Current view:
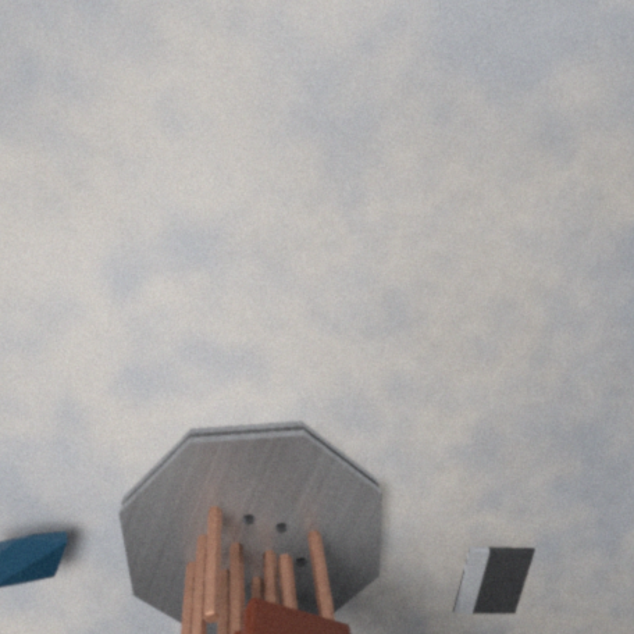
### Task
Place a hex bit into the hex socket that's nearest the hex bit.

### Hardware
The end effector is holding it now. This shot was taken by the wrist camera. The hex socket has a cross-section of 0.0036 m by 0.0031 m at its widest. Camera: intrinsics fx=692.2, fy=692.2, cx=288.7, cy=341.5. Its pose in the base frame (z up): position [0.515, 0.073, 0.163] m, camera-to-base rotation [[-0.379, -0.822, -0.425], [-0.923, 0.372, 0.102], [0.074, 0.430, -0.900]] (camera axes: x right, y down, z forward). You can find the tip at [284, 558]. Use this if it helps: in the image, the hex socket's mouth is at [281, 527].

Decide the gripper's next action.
It's lined up and straight, so guide it straight in.
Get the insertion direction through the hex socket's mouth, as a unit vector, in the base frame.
[0.00, 0.00, -1.00]
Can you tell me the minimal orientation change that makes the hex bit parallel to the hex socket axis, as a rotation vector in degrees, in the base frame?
[0, 0, 0]
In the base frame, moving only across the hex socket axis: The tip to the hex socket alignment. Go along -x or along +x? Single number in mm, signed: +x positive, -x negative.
-0.1
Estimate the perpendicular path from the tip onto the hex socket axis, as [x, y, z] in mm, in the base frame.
[-0.1, 0.0, 0.0]
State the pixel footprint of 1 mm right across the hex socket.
4.1
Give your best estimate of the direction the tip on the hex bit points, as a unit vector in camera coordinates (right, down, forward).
[-0.07, -0.43, 0.90]
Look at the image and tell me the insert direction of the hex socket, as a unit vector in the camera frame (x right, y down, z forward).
[-0.07, -0.43, 0.90]
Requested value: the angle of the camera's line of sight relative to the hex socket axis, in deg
41°
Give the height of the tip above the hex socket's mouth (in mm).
10.7 mm
